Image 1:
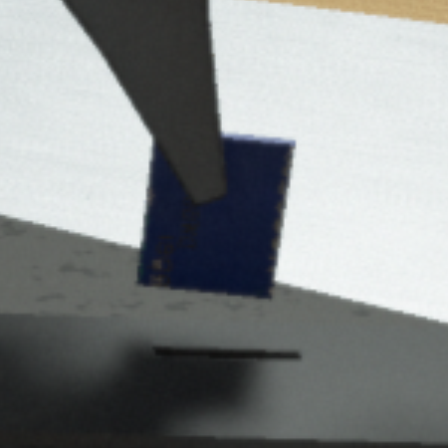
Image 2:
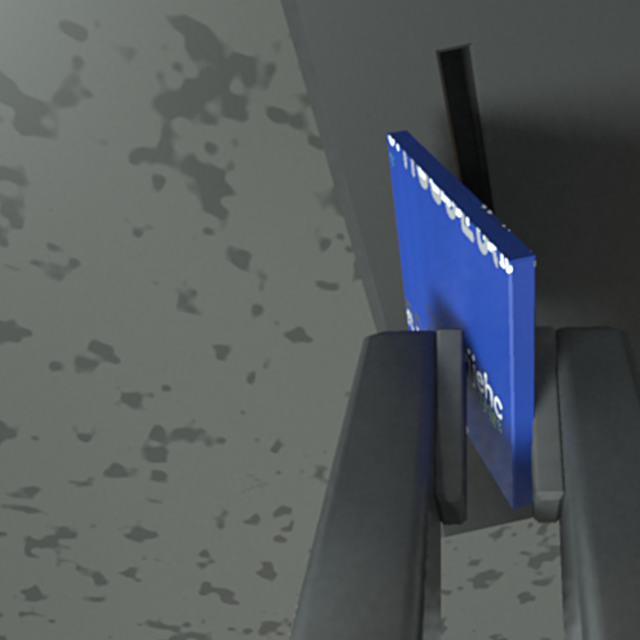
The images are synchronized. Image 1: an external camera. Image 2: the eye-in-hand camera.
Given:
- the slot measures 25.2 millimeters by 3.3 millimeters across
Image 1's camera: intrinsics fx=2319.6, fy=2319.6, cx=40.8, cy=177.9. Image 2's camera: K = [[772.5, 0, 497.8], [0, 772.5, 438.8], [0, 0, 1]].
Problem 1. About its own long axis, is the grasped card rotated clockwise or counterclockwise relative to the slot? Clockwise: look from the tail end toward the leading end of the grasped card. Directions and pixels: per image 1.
Clockwise

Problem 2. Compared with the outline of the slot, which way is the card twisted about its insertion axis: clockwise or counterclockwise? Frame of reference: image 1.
It's twisted clockwise.

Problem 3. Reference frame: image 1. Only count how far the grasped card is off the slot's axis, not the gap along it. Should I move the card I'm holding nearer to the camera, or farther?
I should move it nearer.

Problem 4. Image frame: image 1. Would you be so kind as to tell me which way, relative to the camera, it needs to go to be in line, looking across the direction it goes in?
Toward the camera

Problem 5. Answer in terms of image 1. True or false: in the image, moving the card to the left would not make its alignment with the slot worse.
False

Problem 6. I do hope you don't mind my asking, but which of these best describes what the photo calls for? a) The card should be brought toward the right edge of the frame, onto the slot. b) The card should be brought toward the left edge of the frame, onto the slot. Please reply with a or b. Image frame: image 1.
a

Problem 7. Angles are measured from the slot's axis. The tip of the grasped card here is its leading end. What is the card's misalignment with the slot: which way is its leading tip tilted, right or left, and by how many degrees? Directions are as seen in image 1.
Left, 2 degrees

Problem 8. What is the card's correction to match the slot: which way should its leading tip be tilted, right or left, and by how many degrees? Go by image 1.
Right, 2 degrees

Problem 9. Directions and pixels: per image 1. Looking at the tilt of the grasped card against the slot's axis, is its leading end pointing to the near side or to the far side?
Far side

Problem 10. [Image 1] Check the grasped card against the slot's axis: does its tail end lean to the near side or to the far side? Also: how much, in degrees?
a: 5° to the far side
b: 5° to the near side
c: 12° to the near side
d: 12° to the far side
c
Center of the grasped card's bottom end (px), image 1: (204, 289)
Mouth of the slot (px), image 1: (227, 353)
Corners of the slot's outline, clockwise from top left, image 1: (154, 347), (297, 351), (300, 359), (156, 355)
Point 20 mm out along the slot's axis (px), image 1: (237, 246)
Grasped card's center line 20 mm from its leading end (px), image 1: (216, 194)
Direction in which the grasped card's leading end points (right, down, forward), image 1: [-0.07, 0.84, 0.53]
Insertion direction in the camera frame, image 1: [-0.06, 0.94, 0.34]
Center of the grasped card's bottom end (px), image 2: (407, 243)
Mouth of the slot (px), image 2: (473, 167)
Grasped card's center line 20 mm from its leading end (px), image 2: (471, 328)
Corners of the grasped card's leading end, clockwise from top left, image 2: (385, 132), (406, 129), (426, 335), (409, 339)
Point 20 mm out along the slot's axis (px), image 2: (503, 244)
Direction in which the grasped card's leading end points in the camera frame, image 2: [-0.37, -0.57, 0.73]
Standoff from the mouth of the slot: 8.1 mm
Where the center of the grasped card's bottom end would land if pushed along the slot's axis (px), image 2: (402, 212)
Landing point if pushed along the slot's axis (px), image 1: (200, 331)
